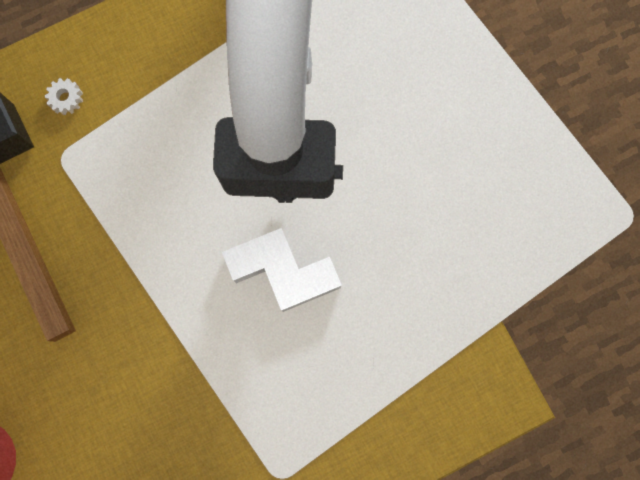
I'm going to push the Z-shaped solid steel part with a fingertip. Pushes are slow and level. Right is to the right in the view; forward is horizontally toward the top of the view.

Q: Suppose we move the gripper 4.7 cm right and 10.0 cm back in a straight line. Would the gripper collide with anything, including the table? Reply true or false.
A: true
